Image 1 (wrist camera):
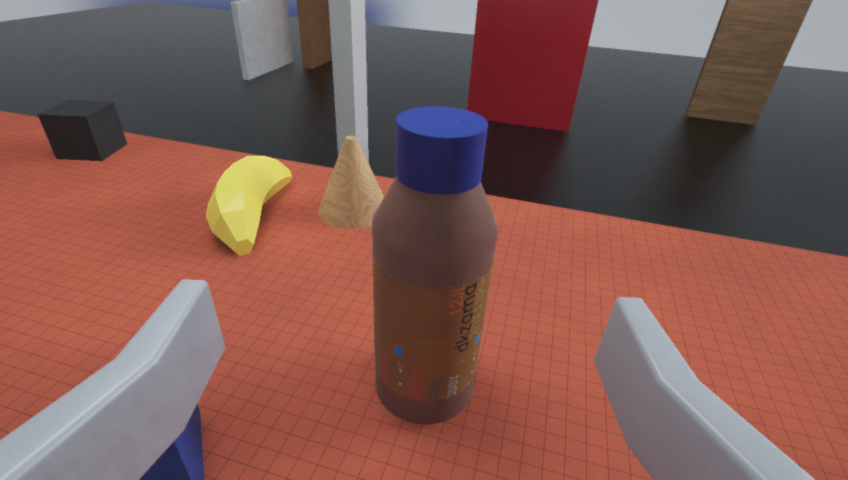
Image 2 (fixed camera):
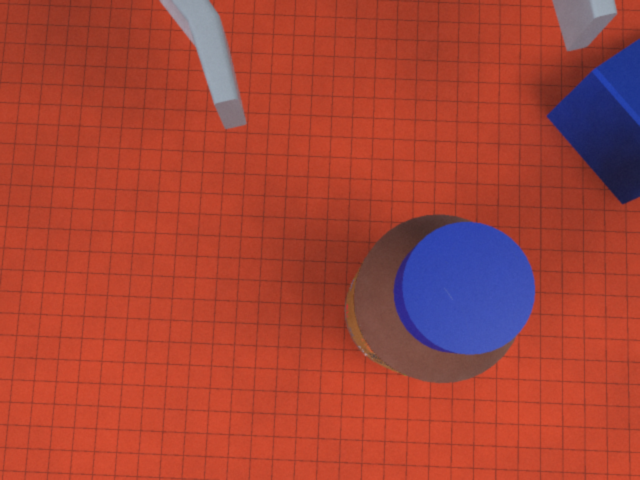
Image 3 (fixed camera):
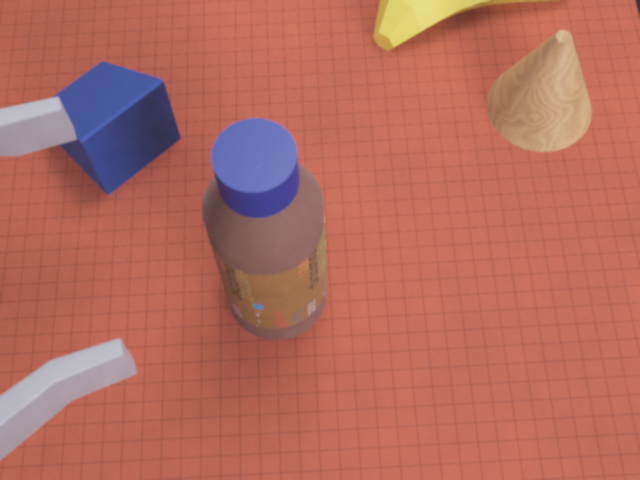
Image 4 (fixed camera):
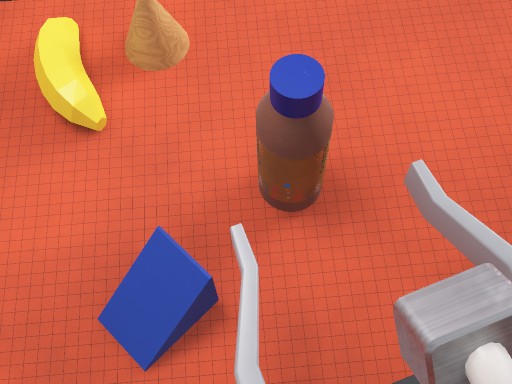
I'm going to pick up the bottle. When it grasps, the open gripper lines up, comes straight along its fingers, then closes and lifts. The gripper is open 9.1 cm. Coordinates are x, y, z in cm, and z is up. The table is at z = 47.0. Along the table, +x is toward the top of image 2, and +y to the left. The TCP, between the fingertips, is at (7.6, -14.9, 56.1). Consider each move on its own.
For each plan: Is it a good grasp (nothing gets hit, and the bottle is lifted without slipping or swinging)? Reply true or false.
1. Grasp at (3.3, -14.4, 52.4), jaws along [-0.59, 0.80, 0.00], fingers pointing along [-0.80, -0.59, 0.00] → false
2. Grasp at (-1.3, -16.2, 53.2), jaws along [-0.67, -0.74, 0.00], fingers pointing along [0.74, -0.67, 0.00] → false
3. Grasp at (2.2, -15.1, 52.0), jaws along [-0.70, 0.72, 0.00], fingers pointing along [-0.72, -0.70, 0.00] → true
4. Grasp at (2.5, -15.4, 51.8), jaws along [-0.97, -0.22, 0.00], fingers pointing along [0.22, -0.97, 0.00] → true
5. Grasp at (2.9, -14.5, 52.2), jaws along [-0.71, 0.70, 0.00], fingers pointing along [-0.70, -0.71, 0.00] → false
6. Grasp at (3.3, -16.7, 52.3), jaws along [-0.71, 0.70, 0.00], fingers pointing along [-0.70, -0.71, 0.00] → true
